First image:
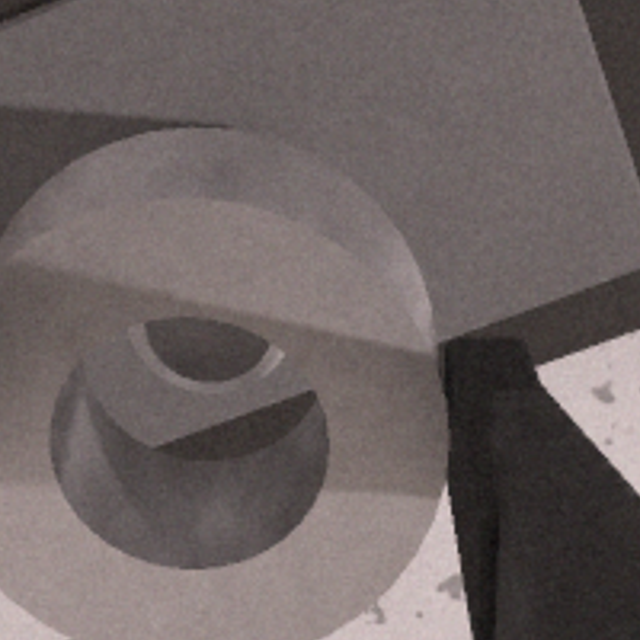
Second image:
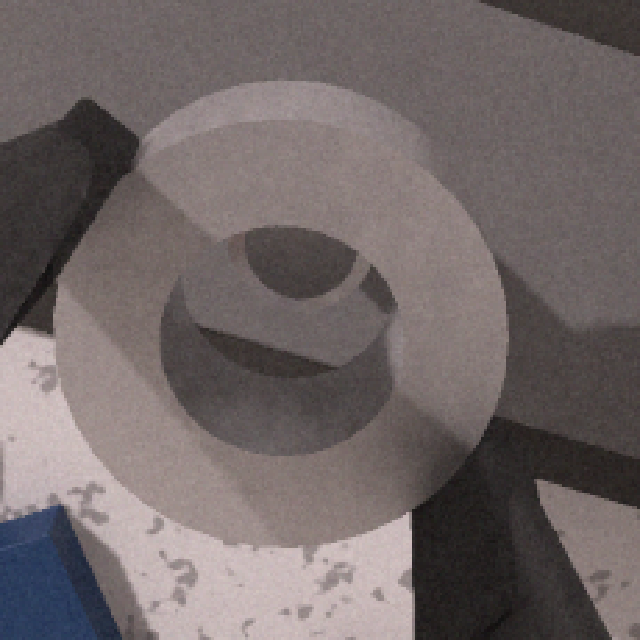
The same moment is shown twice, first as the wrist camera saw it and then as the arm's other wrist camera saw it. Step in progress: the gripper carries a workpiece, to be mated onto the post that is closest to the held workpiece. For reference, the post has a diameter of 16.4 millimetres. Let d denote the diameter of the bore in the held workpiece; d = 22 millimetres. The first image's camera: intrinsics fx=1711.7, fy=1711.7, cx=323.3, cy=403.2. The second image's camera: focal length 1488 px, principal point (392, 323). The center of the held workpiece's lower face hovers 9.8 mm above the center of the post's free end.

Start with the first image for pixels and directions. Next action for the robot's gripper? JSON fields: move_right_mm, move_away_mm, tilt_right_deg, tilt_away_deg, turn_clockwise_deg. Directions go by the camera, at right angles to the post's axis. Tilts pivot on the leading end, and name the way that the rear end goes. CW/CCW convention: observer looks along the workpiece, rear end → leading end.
{"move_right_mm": -0.1, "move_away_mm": 1.2, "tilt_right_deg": 0, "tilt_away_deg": 0, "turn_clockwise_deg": 0}
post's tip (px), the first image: (209, 322)
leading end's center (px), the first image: (205, 350)
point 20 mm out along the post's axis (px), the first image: (194, 409)
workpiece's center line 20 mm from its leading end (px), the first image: (189, 447)
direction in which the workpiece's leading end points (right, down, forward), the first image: [0.00, -0.41, 0.91]
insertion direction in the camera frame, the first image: [0.00, -0.41, 0.91]
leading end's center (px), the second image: (289, 278)
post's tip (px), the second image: (301, 244)
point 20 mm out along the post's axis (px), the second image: (296, 302)
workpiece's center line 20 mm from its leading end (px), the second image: (282, 344)
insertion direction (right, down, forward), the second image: [-0.03, -0.33, 0.94]
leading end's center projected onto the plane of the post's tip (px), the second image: (292, 251)
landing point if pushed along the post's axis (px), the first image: (212, 311)
